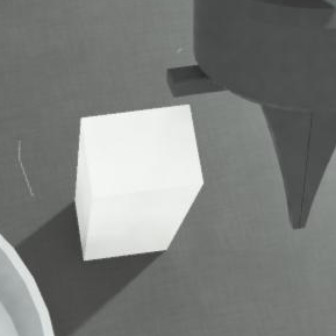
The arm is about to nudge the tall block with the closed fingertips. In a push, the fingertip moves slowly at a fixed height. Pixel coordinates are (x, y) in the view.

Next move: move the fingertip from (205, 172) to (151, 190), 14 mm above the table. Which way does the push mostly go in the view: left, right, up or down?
left

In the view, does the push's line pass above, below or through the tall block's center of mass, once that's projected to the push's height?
Above it

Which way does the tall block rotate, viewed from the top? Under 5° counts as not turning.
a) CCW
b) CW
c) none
a
